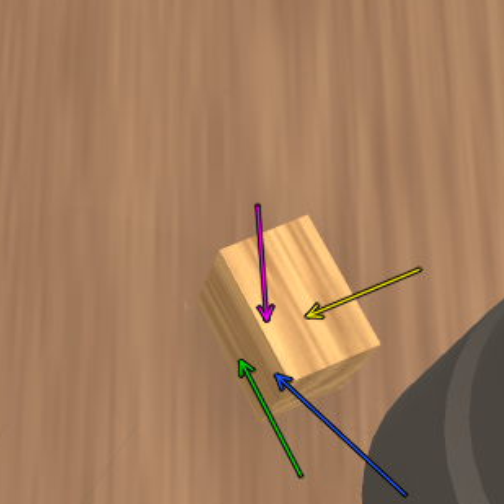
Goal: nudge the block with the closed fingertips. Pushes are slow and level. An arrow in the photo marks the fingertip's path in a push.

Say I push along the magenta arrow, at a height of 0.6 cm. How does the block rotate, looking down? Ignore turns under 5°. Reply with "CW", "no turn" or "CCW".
no turn
